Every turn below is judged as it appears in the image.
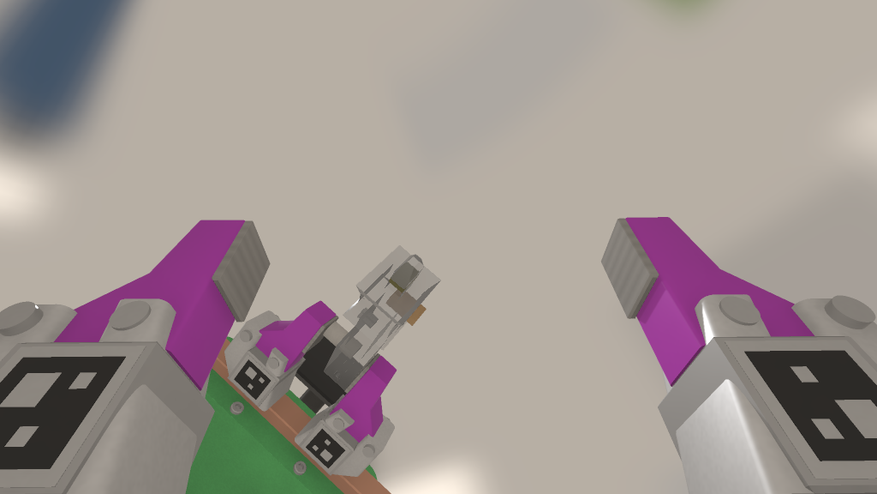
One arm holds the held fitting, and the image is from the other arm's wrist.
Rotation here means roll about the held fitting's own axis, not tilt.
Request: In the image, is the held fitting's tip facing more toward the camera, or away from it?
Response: Toward
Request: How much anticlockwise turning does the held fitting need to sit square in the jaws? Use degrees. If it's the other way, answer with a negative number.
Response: -0.3
